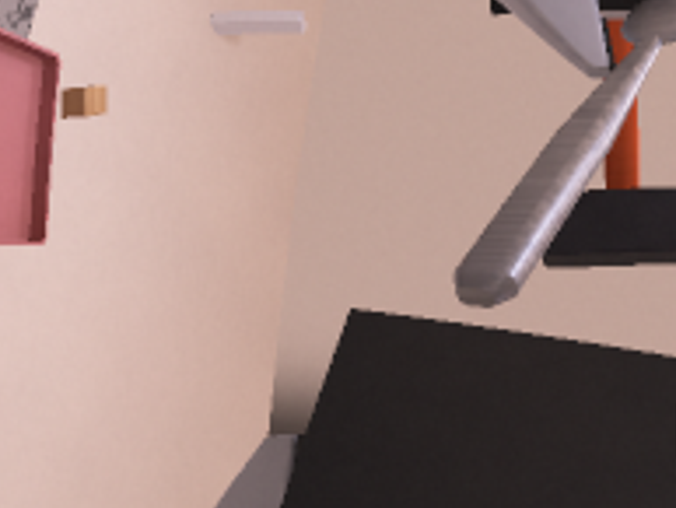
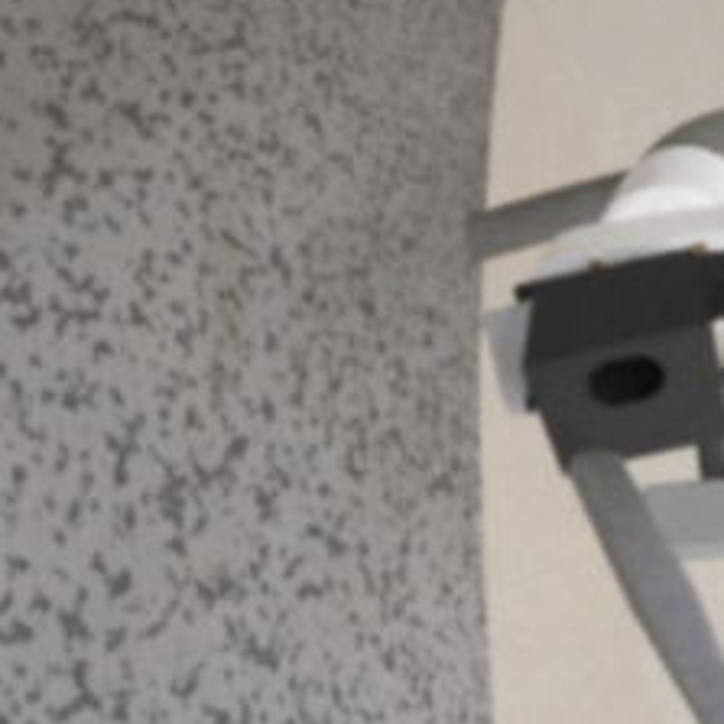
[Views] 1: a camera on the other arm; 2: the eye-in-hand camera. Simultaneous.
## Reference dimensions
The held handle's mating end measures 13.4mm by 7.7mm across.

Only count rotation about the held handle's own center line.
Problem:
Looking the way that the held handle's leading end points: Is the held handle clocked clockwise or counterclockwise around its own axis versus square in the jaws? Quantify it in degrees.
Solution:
clockwise, 16°
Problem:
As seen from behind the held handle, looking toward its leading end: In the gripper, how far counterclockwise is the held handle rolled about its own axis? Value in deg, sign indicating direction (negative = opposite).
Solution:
-16
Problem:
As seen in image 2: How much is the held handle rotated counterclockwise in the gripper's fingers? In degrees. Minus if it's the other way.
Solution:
-16
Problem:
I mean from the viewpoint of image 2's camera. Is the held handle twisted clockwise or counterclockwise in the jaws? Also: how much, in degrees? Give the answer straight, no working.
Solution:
clockwise, 16°
